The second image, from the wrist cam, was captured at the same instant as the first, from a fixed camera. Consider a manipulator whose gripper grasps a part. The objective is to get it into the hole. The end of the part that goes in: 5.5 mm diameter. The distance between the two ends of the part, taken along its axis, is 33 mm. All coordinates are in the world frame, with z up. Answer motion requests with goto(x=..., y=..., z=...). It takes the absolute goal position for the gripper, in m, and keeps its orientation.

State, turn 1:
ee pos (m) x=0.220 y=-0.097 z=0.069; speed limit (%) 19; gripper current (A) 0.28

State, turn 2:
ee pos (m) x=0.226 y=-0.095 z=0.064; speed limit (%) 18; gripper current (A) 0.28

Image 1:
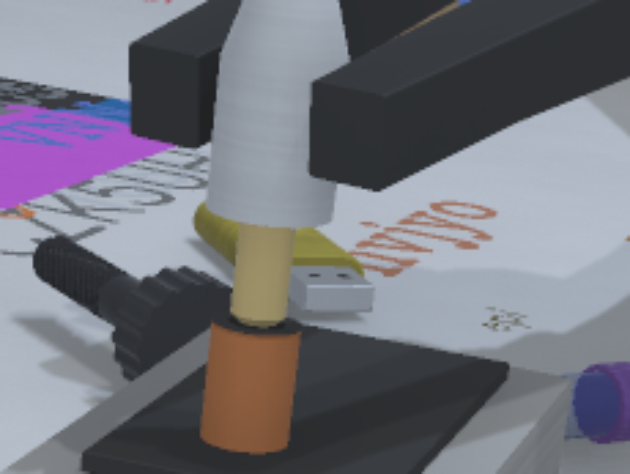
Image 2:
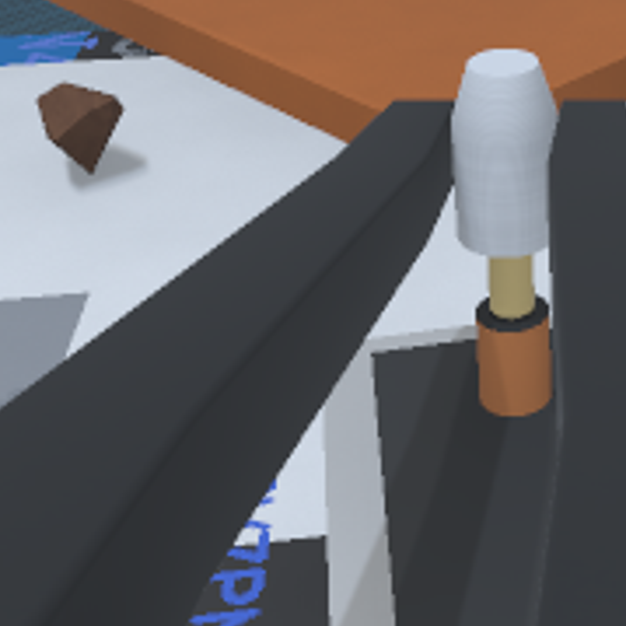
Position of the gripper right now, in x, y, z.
x=0.226 y=-0.095 z=0.064
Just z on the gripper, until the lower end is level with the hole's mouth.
goto(x=0.226, y=-0.095, z=0.064)
